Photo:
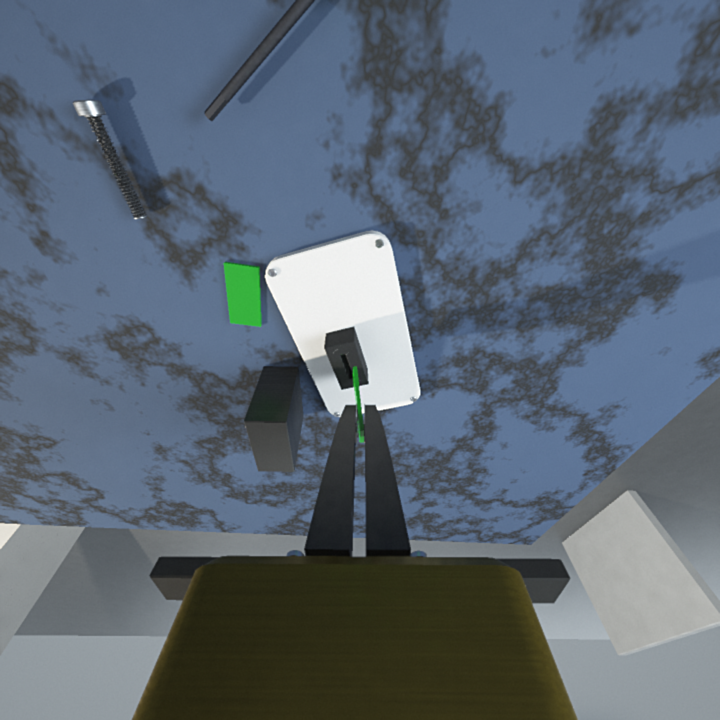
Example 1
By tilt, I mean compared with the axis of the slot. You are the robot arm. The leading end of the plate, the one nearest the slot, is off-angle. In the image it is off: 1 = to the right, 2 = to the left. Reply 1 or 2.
2

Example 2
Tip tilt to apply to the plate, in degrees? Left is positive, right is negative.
-5°

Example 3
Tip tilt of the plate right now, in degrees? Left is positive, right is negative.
+5°

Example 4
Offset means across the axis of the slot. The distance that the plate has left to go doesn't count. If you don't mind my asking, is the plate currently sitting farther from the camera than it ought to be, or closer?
farther

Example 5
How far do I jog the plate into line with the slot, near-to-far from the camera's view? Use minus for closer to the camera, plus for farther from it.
-2.0 mm

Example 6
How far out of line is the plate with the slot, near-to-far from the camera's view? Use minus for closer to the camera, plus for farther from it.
+2.0 mm

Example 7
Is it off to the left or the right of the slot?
right

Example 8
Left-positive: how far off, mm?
-4.4 mm

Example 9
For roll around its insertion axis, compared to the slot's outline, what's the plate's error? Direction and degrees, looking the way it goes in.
Clockwise 14°

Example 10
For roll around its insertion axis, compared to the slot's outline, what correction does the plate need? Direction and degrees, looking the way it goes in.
Counterclockwise 14°

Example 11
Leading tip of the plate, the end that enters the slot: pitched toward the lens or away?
Toward the lens
